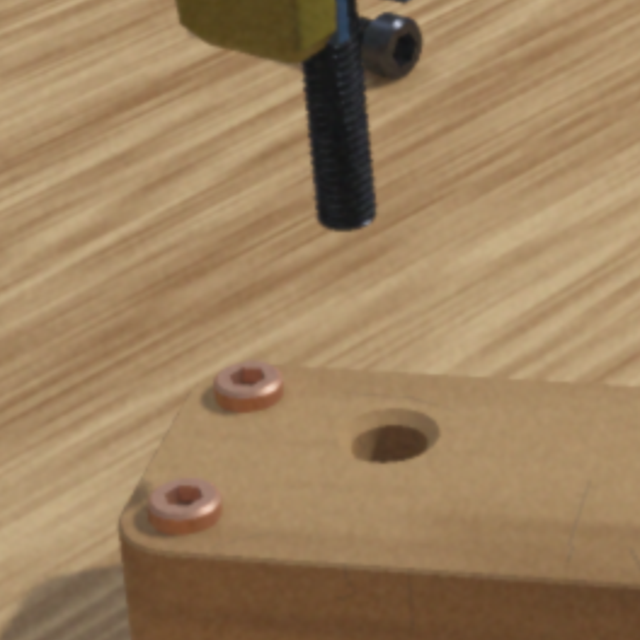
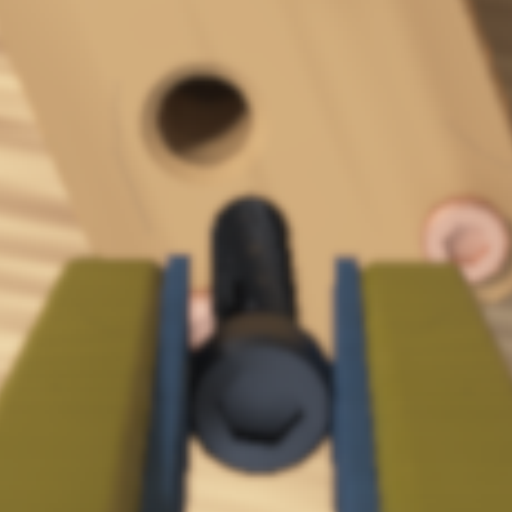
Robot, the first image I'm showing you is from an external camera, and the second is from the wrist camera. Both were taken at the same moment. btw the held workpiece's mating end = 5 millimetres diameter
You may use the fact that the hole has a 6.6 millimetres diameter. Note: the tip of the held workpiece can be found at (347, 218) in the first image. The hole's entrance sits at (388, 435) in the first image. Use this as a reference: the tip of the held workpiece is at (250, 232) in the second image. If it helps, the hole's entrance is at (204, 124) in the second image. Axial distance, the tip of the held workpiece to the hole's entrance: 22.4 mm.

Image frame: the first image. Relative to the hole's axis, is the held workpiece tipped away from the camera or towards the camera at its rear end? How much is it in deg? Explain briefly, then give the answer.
Tip at (347, 218)
10 mm back along its center line: (336, 108)
If it were straight, that would be at (338, 107)
The difference has a component of 1.1 px towards the camera
At about 5.45 px/mm, that's 1.1 / 5.45 = 0.2 mm
Its rear end leans asin(0.2 / 10) = 1° that way, so its tip points away from the camera
So: 1° towards
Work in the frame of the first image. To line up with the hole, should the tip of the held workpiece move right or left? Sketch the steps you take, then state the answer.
Tip at (347, 218), hole at (388, 435)
Gap along the axis ≈ 22.4 mm
Pushed straight in, it lands at (365, 453)
Its miss has a component of 24.9 px left
Scale that way ≈ 11.94 px/mm
Offset = 24.9 / 11.94 = 2.1 mm
So: right
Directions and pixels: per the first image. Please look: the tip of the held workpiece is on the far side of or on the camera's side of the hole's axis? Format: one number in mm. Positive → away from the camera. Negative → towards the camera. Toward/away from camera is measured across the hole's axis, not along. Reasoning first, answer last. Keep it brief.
The first image: tip at (347, 218), hole at (388, 435)
The second image: tip at (250, 232), hole at (204, 124)
Let g be the gap along the axis, d the offset away from the first image's camera, and s the offset to the right in the first image
s ≈ -2.1 mm
In the first image it looks 17.7 mm out along the axis: 0.85 g + 0.53 d = 17.7
In the second image it looks 3.2 mm across the axis (right is positive): -0.74 d - 0.67 s = 3.2
Solving: g = 22.3 mm, d = -2.4 mm
So: -2.4
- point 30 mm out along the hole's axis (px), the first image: (365, 118)
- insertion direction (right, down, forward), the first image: [0.03, 0.91, 0.41]
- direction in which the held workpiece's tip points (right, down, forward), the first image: [0.04, 0.90, 0.43]
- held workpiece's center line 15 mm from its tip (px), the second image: (255, 319)
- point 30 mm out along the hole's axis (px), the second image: (192, 271)
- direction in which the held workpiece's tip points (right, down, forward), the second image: [-0.02, -0.36, 0.93]
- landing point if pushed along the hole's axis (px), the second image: (252, 126)
